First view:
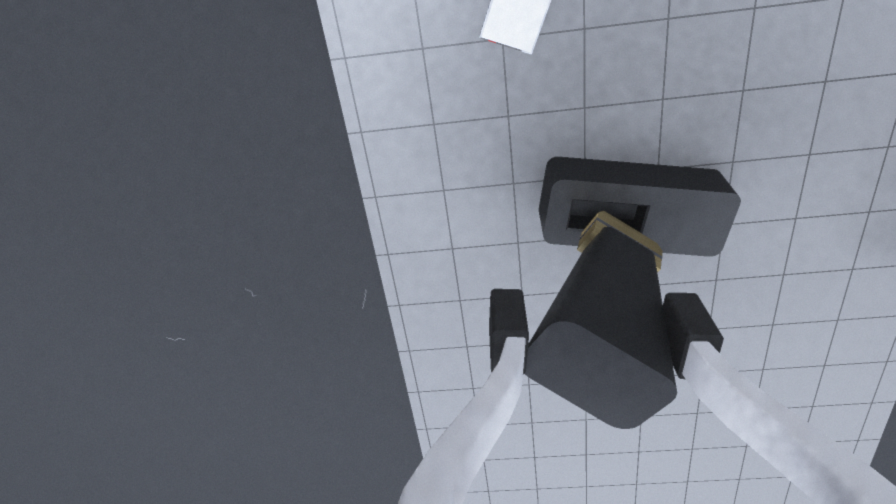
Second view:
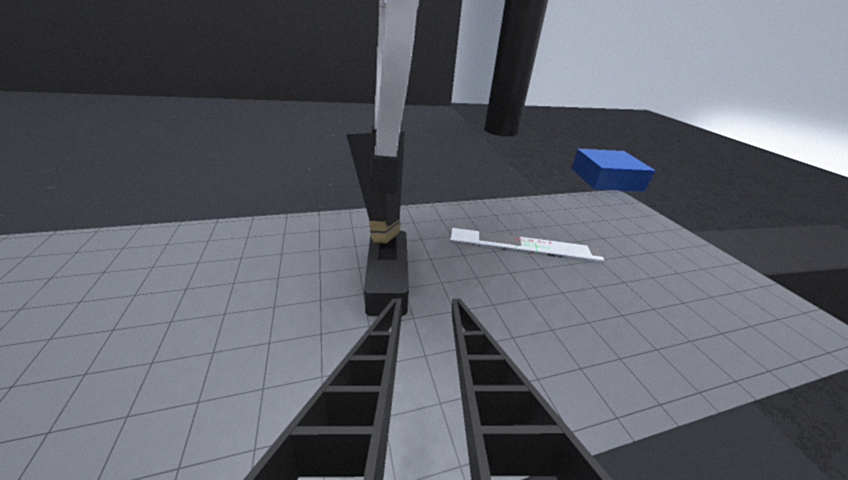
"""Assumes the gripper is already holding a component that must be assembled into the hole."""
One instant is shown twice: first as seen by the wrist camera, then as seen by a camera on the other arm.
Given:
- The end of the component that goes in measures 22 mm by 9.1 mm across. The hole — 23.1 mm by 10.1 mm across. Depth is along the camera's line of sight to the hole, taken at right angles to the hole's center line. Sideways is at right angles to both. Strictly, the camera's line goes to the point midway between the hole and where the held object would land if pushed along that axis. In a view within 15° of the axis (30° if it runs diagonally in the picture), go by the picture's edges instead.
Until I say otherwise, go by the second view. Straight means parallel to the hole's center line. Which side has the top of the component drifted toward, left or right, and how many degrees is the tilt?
Left, 5°
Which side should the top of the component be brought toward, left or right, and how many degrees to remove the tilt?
Right, 5°
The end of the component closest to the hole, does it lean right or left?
It leans right.
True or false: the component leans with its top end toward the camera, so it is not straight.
False
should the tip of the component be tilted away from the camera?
yes
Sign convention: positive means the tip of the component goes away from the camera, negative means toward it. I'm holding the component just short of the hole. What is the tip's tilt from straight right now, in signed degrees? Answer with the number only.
-17
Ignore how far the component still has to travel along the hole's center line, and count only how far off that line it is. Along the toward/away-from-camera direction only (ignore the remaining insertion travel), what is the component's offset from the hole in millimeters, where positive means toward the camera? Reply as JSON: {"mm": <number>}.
{"mm": 2.9}
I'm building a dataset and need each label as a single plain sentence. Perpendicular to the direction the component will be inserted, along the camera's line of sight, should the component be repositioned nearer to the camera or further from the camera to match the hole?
It should be repositioned further from the camera.
